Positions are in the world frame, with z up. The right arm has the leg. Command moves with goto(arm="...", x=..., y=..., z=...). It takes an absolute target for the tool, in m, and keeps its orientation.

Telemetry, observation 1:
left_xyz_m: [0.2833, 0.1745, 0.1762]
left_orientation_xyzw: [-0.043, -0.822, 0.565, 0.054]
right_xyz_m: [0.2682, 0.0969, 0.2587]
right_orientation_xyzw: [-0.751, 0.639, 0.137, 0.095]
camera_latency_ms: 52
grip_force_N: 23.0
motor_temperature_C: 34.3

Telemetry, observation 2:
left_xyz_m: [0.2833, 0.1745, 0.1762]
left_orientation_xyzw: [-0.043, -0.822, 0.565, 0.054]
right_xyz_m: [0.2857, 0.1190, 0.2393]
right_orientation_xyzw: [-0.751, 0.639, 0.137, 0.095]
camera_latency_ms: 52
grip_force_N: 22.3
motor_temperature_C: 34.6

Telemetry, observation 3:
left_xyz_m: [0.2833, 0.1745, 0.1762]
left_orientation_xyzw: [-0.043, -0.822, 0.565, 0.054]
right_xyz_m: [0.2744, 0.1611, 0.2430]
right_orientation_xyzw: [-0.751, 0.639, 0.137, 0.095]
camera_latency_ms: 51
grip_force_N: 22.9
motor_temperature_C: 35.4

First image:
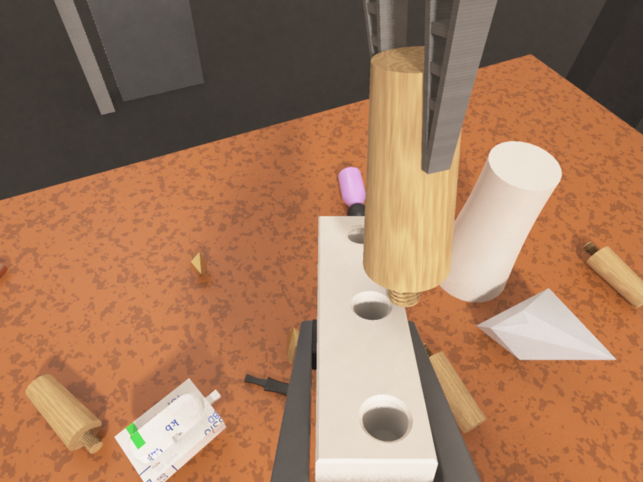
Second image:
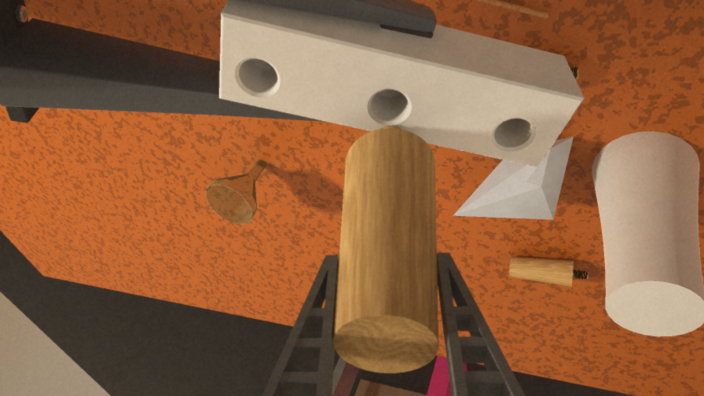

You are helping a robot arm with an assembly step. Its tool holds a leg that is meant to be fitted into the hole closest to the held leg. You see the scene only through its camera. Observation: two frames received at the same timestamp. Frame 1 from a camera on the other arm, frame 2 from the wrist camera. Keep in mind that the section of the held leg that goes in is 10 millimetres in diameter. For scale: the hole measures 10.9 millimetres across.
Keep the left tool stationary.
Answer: goto(arm="left", x=0.2833, y=0.1745, z=0.1762)
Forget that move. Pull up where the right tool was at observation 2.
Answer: [0.2857, 0.1190, 0.2393]
